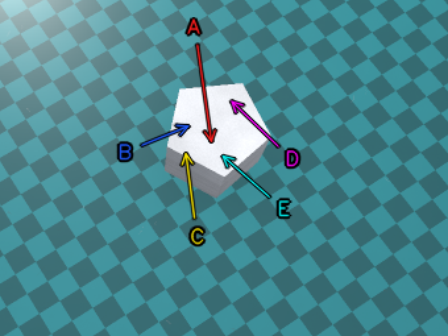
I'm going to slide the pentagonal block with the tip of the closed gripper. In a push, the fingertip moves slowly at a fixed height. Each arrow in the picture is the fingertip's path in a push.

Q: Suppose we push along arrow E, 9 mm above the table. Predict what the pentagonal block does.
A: It slides along with almost no turn.
